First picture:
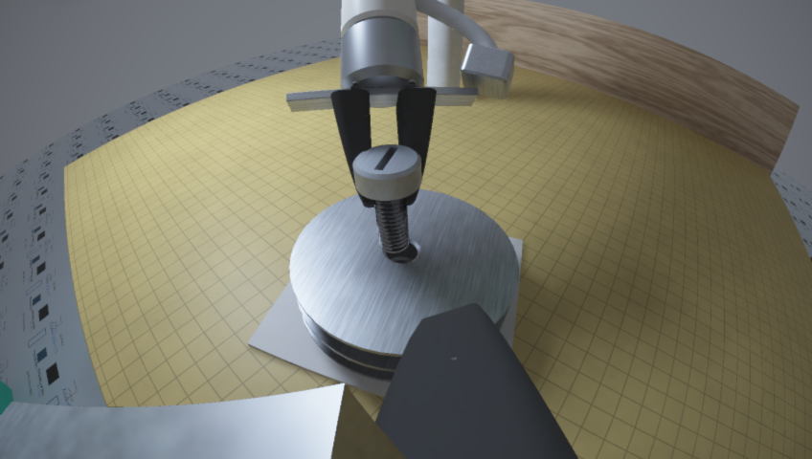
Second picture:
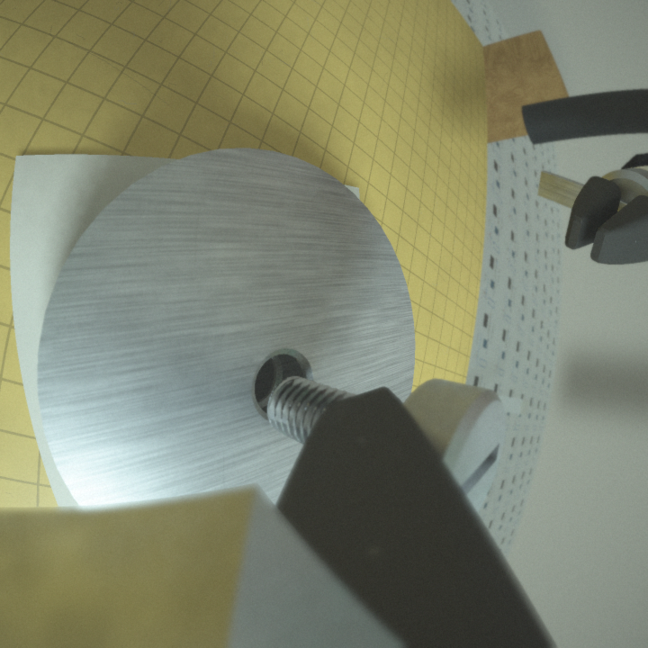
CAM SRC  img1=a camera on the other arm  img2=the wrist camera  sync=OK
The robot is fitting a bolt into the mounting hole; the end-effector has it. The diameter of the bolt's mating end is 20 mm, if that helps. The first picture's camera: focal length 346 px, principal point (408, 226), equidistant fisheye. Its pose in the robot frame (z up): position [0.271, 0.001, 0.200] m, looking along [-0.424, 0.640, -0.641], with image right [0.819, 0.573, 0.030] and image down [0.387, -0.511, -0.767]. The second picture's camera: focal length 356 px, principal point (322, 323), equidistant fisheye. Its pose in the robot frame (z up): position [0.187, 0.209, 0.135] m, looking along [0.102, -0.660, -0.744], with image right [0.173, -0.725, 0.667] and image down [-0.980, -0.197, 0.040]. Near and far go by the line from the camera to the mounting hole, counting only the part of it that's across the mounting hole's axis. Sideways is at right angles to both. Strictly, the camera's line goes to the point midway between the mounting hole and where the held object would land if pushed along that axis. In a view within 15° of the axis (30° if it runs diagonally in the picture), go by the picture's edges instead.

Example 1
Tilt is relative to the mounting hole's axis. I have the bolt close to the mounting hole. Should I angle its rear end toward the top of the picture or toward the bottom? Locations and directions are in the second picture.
Top
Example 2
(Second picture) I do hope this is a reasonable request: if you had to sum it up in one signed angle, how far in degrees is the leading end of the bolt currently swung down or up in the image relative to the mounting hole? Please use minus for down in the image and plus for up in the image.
+3°
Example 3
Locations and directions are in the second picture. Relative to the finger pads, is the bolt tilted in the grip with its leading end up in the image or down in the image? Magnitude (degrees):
Up, 4°
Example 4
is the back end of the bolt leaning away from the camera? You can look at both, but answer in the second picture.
yes
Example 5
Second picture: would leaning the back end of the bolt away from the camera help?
no
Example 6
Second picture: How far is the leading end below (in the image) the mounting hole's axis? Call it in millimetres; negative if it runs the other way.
5.0
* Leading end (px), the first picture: (394, 243)
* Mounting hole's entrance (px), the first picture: (401, 250)
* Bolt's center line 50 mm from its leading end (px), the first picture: (388, 179)
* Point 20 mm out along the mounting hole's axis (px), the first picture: (402, 227)
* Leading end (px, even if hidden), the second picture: (290, 404)
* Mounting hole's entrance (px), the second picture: (284, 386)
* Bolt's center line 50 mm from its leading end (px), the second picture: (423, 456)
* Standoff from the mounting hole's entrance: 3.5 mm
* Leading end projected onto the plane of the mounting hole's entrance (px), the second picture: (284, 402)
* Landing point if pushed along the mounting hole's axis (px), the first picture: (394, 247)
